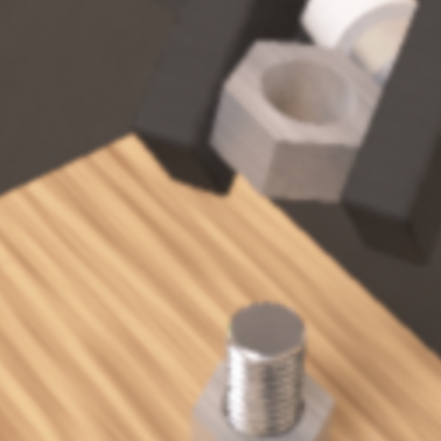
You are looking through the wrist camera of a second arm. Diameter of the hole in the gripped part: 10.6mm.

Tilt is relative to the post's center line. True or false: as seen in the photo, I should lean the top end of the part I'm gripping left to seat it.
True
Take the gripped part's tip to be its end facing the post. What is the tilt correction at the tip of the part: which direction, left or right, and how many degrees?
Right, 10°
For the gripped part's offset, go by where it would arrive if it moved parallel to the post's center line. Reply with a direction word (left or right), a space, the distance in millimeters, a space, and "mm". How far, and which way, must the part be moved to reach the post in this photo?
left 1.8 mm
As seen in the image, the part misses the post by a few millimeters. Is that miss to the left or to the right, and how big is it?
To the right, 1.8 mm
